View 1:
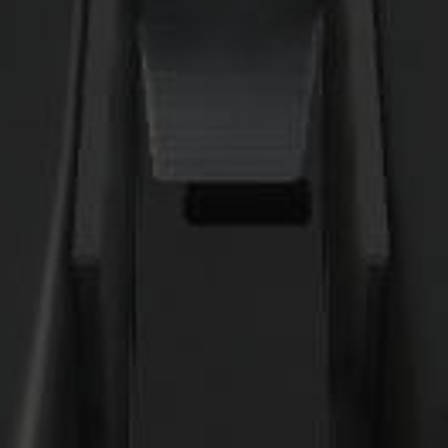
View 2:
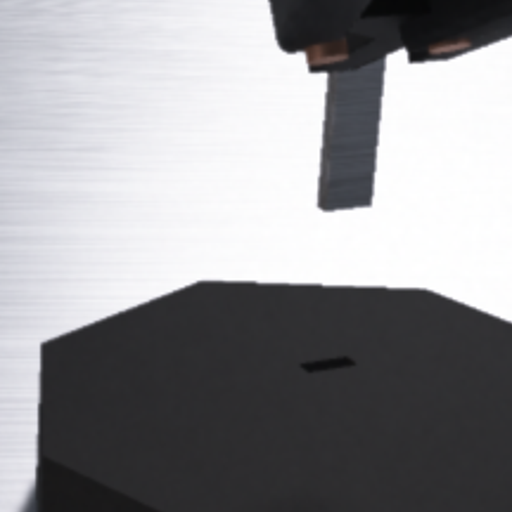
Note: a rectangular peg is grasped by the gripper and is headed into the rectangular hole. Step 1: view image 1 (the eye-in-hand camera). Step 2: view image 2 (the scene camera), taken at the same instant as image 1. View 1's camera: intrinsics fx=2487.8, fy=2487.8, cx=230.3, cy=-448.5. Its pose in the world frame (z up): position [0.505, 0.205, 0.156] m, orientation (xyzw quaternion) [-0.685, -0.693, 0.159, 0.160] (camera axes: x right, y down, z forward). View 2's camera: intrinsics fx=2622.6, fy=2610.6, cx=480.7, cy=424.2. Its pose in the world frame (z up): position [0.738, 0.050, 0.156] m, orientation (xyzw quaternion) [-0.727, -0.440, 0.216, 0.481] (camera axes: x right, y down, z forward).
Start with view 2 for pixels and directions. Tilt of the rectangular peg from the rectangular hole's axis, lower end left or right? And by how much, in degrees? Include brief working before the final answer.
Lower end at (344, 206)
10 mm back along its center line: (351, 130)
If it were straight, that would be at (351, 130)
The difference has a component of 0.2 px left
At about 8.21 px/mm, that's 0.2 / 8.21 = 0.0 mm
Its top leans asin(0.0 / 10) = 0° that way
Answer: 0°
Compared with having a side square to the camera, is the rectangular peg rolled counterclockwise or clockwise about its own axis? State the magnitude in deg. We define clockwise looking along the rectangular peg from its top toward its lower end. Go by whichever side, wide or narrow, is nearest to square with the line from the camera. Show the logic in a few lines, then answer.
Across its lower end, its midline runs from (319, 209) to (369, 203)
Square to the camera, that would run from (315, 203) to (373, 208)
So it's rolled about 31° counterclockwise
Answer: counterclockwise, 31°
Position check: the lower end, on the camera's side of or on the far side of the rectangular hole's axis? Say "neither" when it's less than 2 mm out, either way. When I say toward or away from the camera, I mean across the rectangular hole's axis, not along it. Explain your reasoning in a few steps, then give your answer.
Lower end at (344, 206), rectangular hole at (328, 364)
Gap along the axis ≈ 23.2 mm
Pushed straight in, it lands at (328, 373)
Its miss has a component of 9.2 px towards the camera
Scale that way ≈ 3.35 px/mm
Offset = 9.2 / 3.35 = 2.7 mm
Answer: camera's side
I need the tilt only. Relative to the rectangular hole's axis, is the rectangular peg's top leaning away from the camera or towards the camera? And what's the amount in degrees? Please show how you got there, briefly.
Lower end at (344, 206)
10 mm back along its center line: (351, 130)
If it were straight, that would be at (351, 130)
The difference has a component of 0.3 px away from the camera
At about 2.84 px/mm, that's 0.3 / 2.84 = 0.1 mm
Its top leans asin(0.1 / 10) = 1° that way, so its lower end points towards the camera
Answer: away, 1°
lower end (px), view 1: (227, 154)
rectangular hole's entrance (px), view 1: (248, 201)
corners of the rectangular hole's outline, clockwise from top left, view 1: (184, 176), (312, 177), (312, 226), (183, 225)
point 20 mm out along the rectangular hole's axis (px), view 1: (251, 119)
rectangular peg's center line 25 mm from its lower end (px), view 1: (229, 9)
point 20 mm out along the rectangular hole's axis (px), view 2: (341, 221)
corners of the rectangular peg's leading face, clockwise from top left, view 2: (314, 205), (364, 199), (374, 206), (324, 213)
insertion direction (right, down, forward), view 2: [-0.11, 0.89, 0.44]
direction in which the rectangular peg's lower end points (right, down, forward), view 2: [-0.11, 0.89, 0.44]
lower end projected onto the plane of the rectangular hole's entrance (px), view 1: (226, 245)
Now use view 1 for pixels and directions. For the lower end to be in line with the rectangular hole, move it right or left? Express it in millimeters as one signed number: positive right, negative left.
1.2
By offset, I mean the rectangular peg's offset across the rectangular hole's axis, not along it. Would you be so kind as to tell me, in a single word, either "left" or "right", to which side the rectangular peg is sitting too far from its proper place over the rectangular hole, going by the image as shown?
left
